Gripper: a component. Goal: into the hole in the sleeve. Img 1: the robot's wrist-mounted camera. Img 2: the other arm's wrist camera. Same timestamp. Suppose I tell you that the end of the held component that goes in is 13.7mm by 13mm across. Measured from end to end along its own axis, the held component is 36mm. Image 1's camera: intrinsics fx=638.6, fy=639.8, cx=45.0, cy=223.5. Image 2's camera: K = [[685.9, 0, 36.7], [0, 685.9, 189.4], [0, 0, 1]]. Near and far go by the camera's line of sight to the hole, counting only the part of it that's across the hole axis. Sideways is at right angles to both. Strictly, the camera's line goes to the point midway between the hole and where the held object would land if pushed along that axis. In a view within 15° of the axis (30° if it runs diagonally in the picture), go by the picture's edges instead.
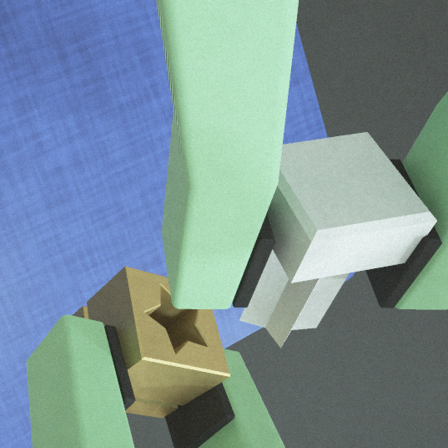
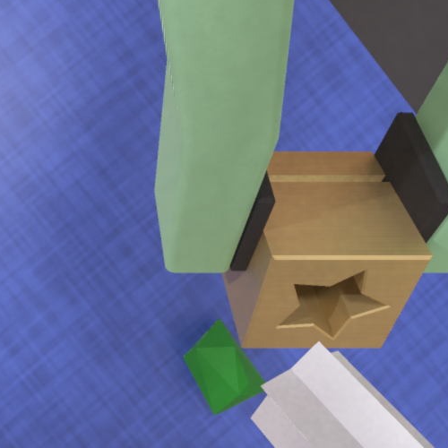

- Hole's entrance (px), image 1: (178, 319)
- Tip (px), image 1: (276, 313)
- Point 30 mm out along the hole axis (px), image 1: (290, 234)
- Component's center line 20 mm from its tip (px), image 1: (309, 246)
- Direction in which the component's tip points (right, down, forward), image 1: [0.01, 0.65, 0.76]
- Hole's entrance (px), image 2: (331, 306)
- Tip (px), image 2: (293, 378)
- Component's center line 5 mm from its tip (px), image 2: (323, 412)
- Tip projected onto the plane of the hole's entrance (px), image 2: (263, 287)
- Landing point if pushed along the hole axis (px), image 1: (224, 348)
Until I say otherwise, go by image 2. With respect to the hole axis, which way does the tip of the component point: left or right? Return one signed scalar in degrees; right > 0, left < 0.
-24
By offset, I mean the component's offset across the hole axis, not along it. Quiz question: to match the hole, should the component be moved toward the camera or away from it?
Away from it
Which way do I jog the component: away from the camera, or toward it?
away
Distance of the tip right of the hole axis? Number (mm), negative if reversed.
-8
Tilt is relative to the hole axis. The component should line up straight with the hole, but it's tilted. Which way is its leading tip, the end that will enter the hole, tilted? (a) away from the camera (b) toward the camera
b
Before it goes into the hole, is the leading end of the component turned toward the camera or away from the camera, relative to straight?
toward
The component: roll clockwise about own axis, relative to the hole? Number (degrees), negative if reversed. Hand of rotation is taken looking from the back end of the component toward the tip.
-7
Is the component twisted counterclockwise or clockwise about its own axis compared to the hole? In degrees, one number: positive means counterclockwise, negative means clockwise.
7
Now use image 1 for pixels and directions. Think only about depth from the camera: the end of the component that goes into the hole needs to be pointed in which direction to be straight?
Toward the camera
